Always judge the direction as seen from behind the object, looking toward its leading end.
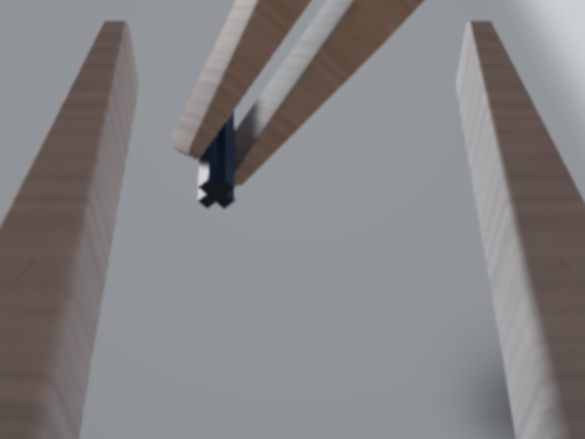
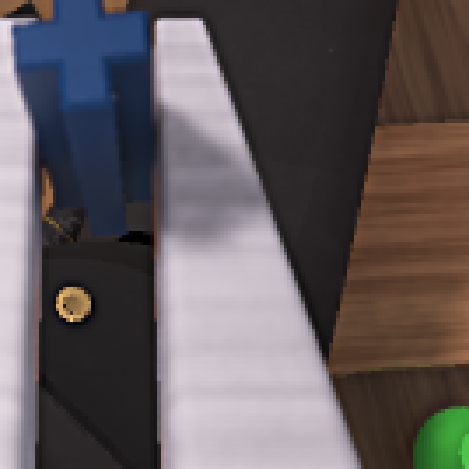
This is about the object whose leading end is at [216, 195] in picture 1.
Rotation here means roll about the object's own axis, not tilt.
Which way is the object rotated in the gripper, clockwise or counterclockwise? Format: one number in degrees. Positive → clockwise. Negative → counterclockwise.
-6
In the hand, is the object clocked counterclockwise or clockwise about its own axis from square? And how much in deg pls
Counterclockwise, 6°
